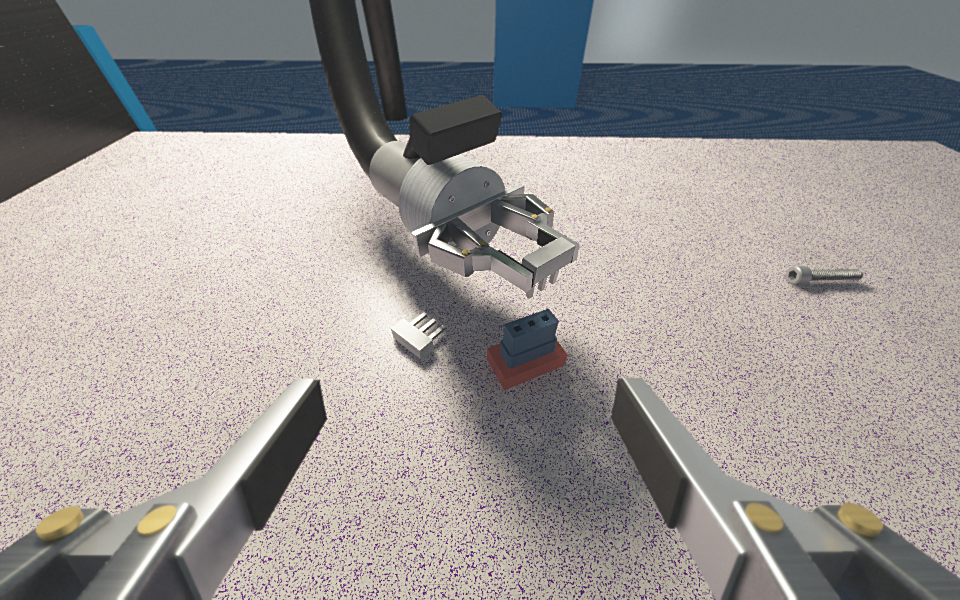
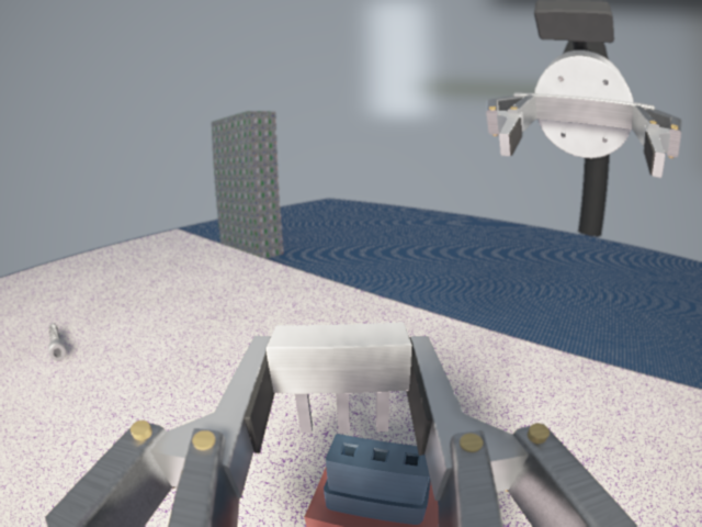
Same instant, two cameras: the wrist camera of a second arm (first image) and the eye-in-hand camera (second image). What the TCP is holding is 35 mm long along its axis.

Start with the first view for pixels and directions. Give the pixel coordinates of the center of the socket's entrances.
[531, 322]
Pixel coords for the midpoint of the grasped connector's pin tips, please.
[540, 289]
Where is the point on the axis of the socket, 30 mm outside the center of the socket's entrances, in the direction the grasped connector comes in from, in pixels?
[536, 293]
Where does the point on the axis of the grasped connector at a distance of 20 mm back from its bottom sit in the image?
[545, 268]
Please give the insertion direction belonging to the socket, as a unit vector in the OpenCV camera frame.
[0.00, 0.70, 0.71]
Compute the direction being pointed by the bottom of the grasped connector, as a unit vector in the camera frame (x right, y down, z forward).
[-0.04, 0.69, 0.73]
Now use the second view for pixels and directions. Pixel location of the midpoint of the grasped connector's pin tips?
[344, 429]
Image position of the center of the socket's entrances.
[380, 455]
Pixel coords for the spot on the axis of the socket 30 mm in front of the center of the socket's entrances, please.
[383, 397]
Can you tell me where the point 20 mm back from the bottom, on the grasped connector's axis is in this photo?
[341, 379]
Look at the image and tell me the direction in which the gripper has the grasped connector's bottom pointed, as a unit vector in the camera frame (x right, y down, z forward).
[0.03, 0.96, 0.28]
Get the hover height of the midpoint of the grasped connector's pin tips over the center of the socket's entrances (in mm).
22.0 mm
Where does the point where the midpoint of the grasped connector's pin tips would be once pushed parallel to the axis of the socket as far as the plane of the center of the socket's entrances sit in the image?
[346, 468]
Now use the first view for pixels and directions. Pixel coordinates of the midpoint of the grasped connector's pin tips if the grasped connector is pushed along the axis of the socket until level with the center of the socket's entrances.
[537, 310]
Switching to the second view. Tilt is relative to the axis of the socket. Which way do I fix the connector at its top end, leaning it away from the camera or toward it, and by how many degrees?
Toward the camera, 2°
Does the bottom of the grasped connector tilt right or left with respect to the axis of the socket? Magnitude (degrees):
Right, 1 deg
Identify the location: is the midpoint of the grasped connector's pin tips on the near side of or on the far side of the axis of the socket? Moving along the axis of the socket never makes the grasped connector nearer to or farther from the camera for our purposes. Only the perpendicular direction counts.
Near side
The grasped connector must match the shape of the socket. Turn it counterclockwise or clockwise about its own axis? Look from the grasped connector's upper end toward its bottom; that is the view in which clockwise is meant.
Clockwise
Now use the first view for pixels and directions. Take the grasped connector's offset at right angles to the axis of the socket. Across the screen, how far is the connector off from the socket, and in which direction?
2.6 mm to the right
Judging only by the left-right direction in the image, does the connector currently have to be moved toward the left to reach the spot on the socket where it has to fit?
Yes
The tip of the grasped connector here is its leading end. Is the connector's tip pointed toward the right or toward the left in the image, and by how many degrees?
Toward the left, 3°
